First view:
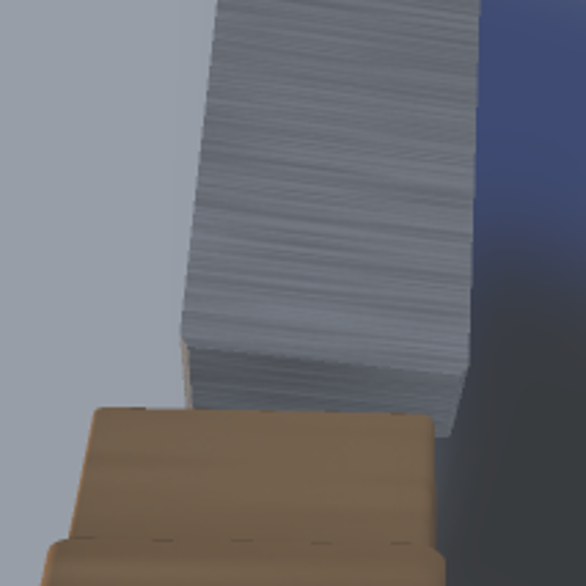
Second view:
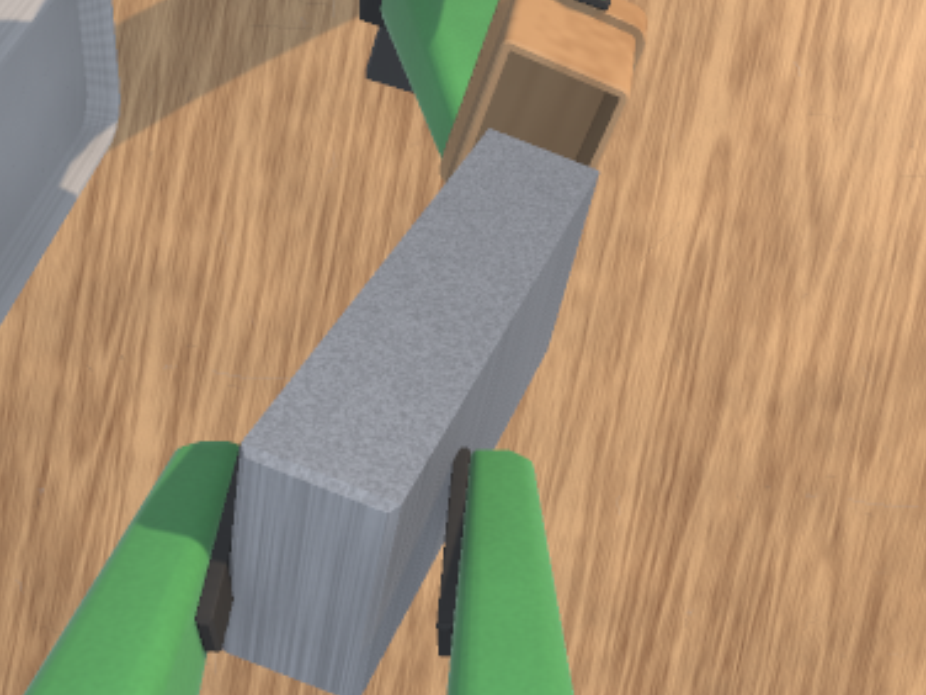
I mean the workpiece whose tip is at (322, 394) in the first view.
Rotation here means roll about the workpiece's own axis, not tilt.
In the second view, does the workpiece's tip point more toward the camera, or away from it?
away
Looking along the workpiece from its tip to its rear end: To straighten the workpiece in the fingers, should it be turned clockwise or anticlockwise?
clockwise
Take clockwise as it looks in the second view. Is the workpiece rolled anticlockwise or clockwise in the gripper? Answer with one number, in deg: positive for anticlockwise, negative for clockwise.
-13
